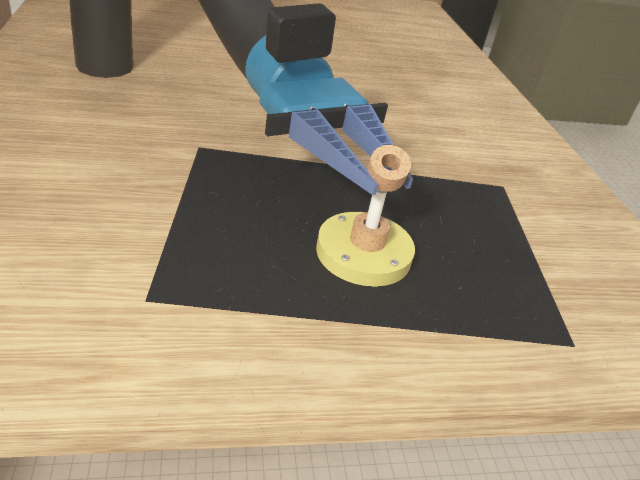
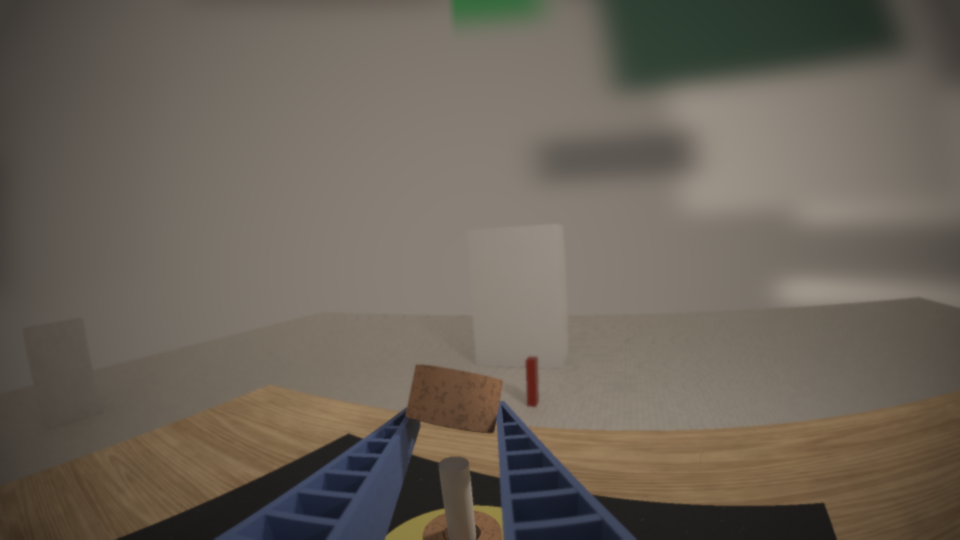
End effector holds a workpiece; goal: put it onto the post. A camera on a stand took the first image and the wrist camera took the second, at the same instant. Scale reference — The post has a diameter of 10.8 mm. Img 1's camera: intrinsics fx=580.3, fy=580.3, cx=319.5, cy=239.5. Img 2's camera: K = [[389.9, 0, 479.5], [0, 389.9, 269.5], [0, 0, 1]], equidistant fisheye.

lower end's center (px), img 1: [385, 174]
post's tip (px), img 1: [380, 189]
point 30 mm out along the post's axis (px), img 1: [388, 157]
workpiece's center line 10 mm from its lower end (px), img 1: [388, 167]
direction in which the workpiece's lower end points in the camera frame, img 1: [-0.12, 0.41, 0.91]
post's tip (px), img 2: [453, 463]
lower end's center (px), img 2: [449, 425]
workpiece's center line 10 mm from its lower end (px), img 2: [454, 396]
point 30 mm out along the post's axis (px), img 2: [445, 386]
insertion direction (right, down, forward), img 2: [0.06, 1.00, 0.07]
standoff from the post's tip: 15 mm
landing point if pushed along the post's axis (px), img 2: [453, 461]
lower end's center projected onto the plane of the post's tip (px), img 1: [381, 190]
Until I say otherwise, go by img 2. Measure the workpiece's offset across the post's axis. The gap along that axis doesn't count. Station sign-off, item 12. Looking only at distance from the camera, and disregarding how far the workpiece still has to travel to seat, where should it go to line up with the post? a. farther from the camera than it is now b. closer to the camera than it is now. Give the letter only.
b
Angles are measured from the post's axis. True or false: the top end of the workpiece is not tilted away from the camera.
False
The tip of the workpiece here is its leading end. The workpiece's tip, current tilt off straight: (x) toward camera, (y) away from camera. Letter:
x
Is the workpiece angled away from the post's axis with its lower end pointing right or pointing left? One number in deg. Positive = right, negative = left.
-16.0
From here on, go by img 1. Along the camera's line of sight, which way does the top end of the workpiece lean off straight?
Toward the camera
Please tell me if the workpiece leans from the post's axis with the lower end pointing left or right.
left
